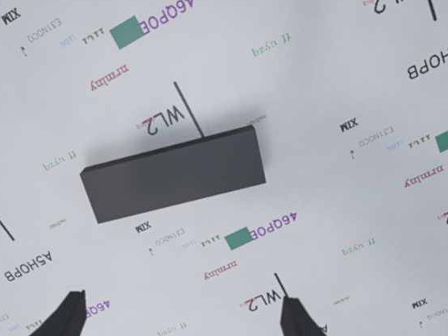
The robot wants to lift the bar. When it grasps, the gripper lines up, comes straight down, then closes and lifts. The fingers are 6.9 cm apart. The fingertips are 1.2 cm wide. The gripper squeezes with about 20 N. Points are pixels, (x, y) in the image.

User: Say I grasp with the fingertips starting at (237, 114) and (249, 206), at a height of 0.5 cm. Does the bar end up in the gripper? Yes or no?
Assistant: Yes
